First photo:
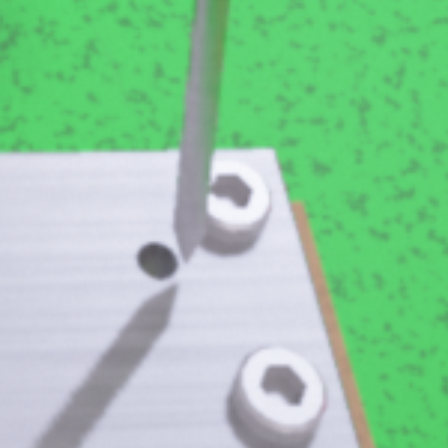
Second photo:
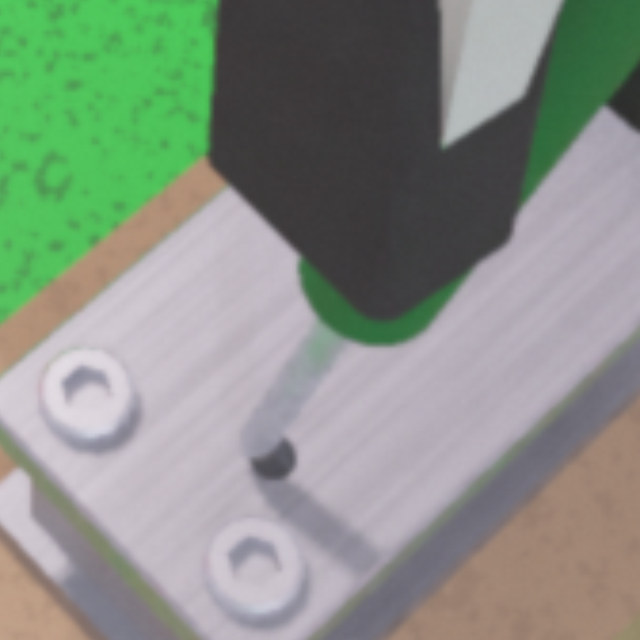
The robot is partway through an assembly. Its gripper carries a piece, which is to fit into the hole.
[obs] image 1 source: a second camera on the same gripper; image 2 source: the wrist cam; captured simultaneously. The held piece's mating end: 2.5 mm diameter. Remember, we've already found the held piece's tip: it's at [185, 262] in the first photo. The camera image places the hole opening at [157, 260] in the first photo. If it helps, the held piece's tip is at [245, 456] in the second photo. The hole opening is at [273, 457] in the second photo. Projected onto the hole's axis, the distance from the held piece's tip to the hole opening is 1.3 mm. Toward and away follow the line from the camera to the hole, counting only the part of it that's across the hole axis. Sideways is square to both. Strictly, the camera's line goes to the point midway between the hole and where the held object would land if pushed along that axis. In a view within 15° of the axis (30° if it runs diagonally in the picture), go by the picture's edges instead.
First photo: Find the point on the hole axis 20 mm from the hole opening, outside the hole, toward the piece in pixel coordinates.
[210, 100]
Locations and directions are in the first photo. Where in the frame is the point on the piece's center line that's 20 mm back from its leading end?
[205, 70]
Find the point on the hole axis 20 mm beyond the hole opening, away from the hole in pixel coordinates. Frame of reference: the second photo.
[296, 336]
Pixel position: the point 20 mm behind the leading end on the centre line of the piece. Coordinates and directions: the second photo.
[321, 347]
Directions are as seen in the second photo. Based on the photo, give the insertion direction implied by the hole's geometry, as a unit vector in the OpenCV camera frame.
[0.01, 0.55, 0.84]
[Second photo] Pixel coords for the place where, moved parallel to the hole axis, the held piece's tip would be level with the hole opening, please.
[243, 463]
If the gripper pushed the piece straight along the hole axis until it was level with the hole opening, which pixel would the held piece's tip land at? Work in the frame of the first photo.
[182, 272]
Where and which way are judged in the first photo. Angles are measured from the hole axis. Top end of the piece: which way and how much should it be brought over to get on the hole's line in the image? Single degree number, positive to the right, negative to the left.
9°
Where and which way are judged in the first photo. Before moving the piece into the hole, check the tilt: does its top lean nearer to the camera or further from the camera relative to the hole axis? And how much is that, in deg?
further, 5 deg
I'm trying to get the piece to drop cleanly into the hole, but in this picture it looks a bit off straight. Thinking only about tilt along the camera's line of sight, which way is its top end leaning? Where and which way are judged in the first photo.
Away from the camera
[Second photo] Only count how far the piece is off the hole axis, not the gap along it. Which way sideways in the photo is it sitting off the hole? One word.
left
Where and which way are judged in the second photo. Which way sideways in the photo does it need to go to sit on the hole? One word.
right
